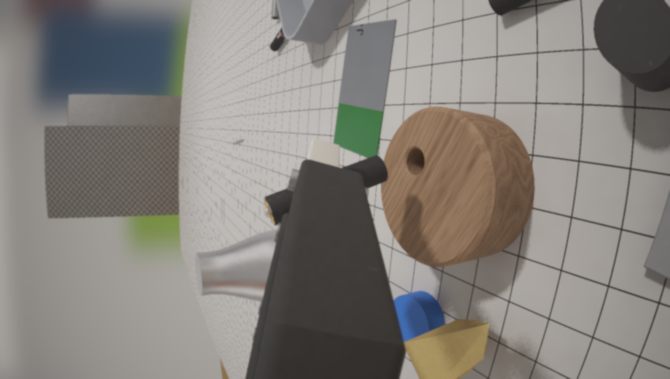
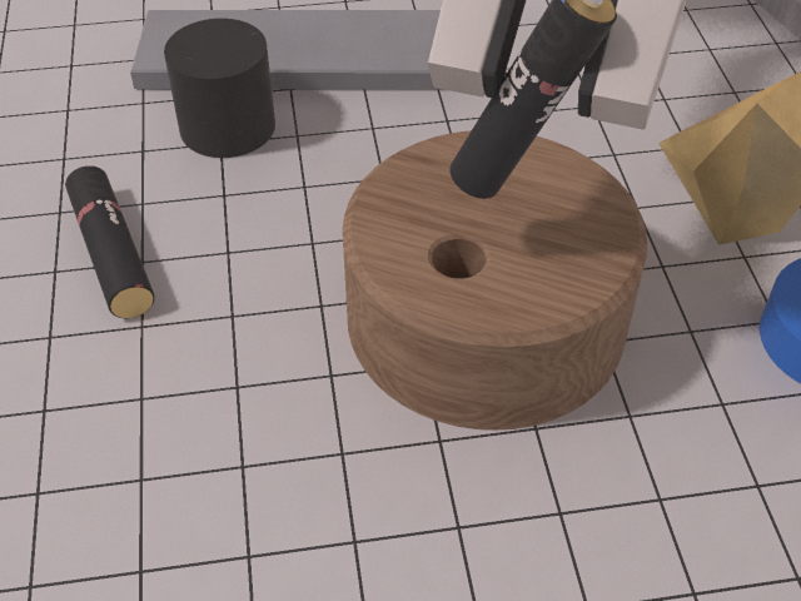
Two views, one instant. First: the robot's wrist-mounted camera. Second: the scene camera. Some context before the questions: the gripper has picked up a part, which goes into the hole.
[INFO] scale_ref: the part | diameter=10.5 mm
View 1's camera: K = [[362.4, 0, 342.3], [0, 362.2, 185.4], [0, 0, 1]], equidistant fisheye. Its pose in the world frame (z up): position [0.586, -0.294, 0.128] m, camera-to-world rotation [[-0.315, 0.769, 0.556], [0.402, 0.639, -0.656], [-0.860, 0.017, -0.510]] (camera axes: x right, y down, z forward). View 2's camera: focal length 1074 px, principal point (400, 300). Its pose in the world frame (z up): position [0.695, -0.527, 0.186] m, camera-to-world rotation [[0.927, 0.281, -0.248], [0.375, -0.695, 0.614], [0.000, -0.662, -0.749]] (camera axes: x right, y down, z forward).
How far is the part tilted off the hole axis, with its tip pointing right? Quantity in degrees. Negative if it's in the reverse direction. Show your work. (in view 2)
Tip at (474, 178)
30 mm back along its center line: (548, 64)
If it were straight, that would be at (483, 46)
The difference has a component of 66.3 px right
At about 5.91 px/mm, that's 66.3 / 5.91 = 11.2 mm
Its back end leans asin(11.2 / 30) = 22° that way, so its tip points left
Answer: -22
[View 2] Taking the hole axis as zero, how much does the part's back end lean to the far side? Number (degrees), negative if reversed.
-2
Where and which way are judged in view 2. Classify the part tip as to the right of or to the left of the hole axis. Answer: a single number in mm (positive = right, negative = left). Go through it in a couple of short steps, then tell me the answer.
Tip at (474, 178), hole at (458, 256)
Gap along the axis ≈ 18.3 mm
Pushed straight in, it lands at (469, 246)
Its miss has a component of 9.8 px right
Scale that way ≈ 4.95 px/mm
Offset = 9.8 / 4.95 = 2.0 mm
Answer: +2.0
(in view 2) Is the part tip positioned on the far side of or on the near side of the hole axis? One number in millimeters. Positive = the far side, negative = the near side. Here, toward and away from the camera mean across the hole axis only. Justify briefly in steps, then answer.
View 2: tip at (474, 178), hole at (458, 256)
View 1: tip at (380, 168), hole at (414, 161)
Let g be the gap along the axis, d the offset away from view 2's camera, and s the offset to the right in view 2
s ≈ 2.0 mm
In view 2 it looks 14.9 mm out along the axis: 0.69 g + 0.72 d = 14.9
In view 1 it looks 12.2 mm out along the axis: 0.74 g - 0.63 d + 0.21 s = 12.2
Solving: g = 18.5 mm, d = 3.0 mm
Answer: +3.0
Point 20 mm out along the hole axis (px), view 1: (374, 160)
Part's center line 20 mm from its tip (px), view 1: (332, 186)
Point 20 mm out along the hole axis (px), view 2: (463, 182)
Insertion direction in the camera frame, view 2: [0.00, 0.66, 0.75]
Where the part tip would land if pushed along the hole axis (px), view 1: (417, 168)
